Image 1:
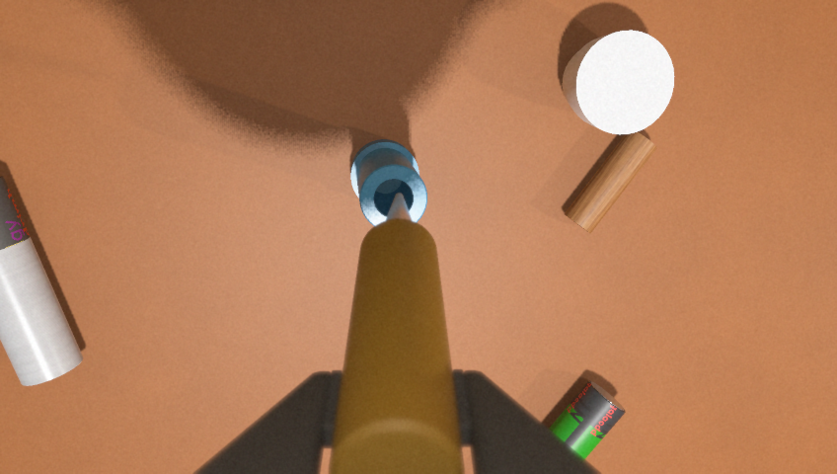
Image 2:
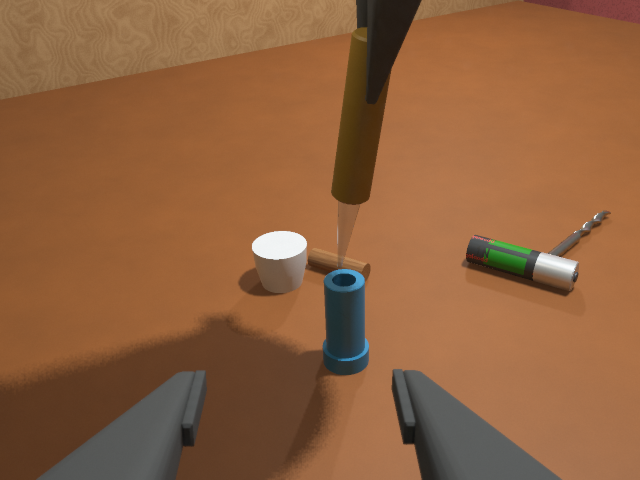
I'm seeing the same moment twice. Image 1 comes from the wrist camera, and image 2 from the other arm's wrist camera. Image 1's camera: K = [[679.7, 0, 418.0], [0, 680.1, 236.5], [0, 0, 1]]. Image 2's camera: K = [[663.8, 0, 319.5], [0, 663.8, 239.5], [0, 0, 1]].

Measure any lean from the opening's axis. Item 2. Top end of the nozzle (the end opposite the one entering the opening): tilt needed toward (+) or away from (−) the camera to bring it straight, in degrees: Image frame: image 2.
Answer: -4°
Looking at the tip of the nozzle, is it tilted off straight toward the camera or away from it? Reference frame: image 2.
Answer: Away
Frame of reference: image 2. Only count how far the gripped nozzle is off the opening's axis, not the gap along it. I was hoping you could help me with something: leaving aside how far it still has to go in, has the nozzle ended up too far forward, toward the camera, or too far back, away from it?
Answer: back
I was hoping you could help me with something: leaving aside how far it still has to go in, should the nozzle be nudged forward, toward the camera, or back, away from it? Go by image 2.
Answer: forward
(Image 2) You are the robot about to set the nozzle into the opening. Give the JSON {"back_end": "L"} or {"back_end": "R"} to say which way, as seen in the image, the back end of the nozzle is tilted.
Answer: {"back_end": "R"}
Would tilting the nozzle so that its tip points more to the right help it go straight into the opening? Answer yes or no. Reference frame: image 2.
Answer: yes
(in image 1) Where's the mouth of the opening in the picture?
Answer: (393, 198)
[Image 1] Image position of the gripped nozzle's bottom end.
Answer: (399, 196)
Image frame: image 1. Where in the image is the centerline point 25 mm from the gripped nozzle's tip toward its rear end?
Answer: (398, 228)
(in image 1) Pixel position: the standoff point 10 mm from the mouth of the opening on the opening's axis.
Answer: (396, 205)
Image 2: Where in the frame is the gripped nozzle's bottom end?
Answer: (339, 266)
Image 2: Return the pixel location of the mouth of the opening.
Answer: (344, 279)
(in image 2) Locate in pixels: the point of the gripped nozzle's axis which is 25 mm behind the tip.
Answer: (345, 223)
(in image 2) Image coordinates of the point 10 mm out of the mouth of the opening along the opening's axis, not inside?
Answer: (343, 262)
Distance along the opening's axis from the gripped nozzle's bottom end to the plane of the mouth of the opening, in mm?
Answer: 7.3 mm
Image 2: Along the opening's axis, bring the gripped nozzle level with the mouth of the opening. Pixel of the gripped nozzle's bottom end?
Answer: (339, 279)
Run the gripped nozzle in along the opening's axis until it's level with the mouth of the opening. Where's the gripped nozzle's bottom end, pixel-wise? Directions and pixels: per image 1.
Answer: (397, 191)
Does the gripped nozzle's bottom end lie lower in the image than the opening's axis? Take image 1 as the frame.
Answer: no
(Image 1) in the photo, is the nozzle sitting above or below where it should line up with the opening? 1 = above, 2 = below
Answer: 1
